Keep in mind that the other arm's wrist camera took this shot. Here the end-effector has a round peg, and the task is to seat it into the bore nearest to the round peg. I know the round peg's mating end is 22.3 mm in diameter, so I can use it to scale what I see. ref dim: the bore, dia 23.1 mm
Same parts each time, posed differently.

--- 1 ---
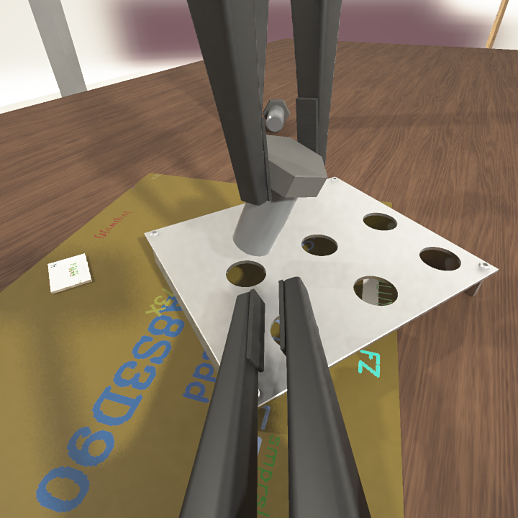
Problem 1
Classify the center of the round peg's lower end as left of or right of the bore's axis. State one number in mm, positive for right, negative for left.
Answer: +3
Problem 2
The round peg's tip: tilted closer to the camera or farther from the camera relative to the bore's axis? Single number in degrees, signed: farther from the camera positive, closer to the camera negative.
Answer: +5.6
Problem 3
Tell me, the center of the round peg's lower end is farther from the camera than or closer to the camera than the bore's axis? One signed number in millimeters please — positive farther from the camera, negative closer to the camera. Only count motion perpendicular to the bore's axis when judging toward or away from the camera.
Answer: +2

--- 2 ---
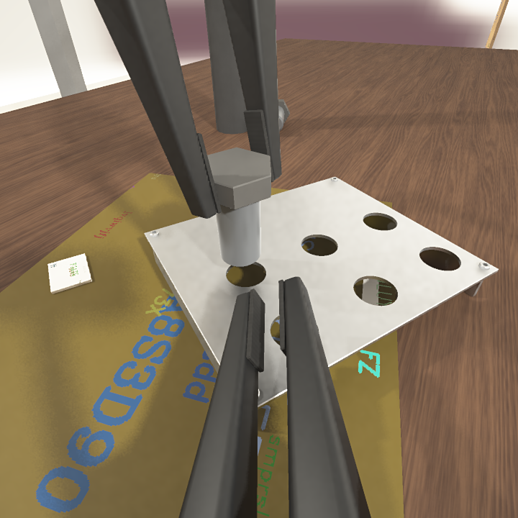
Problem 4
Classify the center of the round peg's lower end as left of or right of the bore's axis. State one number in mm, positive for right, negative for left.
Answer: -2
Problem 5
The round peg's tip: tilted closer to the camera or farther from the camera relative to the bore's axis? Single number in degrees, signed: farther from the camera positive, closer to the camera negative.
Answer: +5.1
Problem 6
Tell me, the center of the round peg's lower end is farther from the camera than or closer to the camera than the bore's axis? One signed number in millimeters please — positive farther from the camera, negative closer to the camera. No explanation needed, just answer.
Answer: +3

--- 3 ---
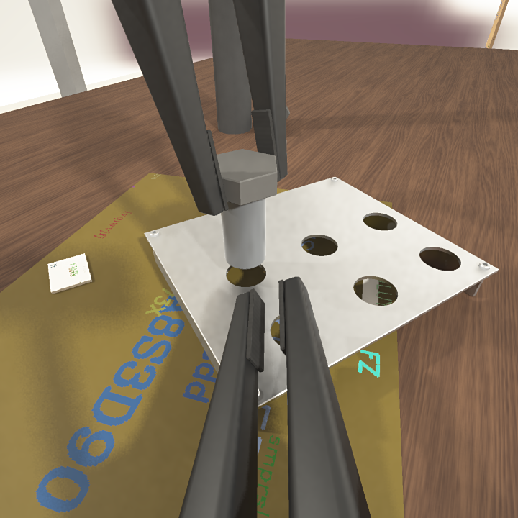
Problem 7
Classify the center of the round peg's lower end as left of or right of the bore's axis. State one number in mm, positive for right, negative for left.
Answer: 0
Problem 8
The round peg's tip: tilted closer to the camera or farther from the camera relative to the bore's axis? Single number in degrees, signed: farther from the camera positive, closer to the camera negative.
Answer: 0.0
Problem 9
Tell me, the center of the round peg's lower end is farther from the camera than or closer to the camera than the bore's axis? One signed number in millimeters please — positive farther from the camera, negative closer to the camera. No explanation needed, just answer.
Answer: 0

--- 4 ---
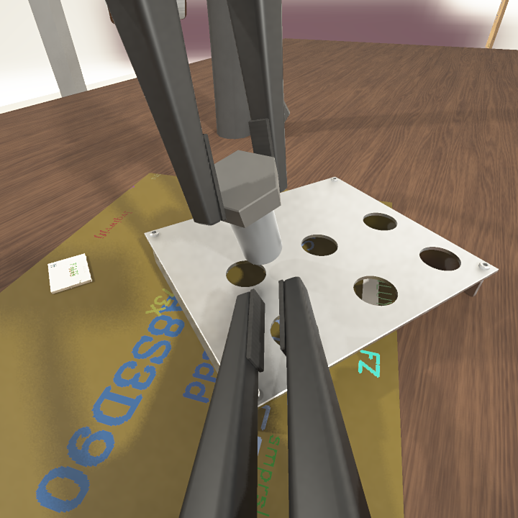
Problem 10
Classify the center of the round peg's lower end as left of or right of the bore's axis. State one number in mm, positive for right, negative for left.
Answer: +10
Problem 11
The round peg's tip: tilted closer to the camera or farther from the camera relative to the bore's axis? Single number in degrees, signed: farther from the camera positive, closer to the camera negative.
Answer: +18.6
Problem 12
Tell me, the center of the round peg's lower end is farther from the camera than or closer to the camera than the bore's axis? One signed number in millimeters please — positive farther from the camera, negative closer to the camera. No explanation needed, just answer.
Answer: +4

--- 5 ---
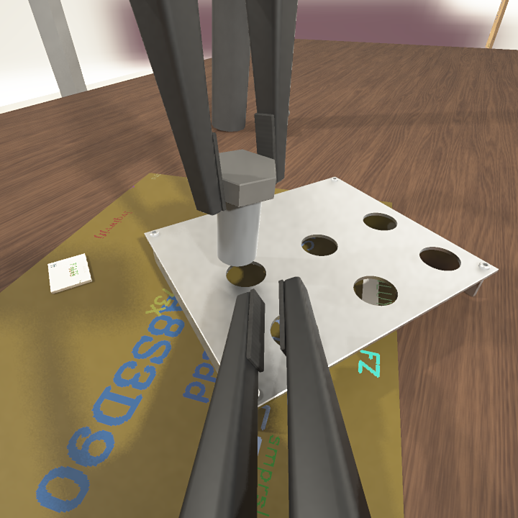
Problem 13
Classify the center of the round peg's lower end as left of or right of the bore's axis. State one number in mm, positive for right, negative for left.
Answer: -5
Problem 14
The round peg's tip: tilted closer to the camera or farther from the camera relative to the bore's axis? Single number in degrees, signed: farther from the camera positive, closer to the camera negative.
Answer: +2.6
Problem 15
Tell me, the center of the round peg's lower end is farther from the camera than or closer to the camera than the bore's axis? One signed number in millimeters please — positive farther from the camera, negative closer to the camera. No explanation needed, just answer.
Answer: +5

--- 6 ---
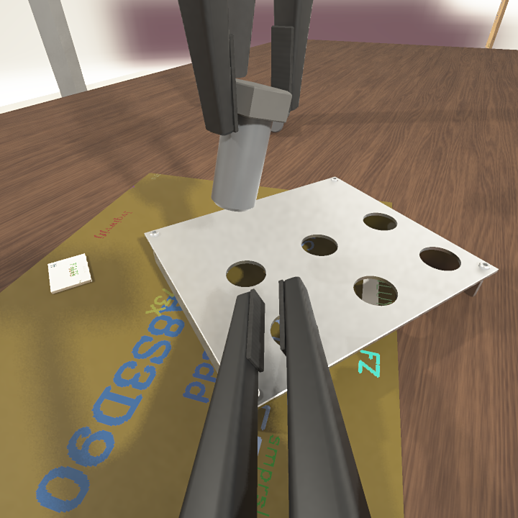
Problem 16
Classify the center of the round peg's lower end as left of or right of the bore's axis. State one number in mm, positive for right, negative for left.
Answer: -5
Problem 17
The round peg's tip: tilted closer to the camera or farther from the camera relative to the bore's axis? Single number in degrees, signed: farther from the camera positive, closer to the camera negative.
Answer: -8.2
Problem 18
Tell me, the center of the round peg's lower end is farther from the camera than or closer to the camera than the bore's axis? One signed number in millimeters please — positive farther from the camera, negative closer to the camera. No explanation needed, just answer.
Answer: +5

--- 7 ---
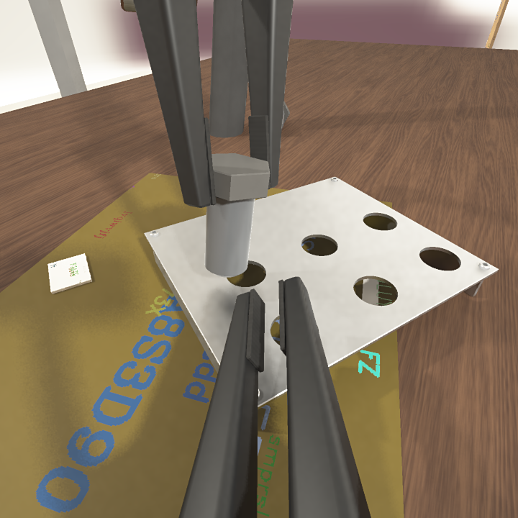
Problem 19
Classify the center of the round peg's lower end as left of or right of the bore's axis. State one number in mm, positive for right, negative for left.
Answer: -11
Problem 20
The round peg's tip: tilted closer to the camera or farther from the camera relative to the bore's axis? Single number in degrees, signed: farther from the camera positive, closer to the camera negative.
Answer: -7.7
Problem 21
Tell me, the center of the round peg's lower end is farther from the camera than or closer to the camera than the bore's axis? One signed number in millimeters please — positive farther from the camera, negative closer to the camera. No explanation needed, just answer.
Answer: -10

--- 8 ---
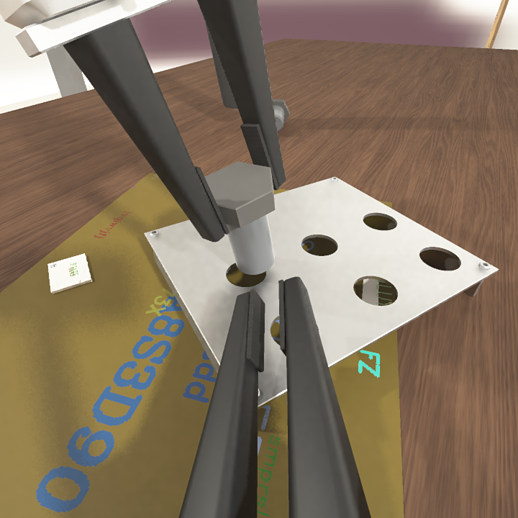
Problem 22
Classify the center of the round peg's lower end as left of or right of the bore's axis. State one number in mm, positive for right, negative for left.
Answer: +6
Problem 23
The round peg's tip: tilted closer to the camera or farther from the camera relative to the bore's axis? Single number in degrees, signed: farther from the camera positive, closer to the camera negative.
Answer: +9.2
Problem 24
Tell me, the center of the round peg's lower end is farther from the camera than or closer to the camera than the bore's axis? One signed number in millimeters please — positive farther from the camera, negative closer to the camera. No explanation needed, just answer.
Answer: +4
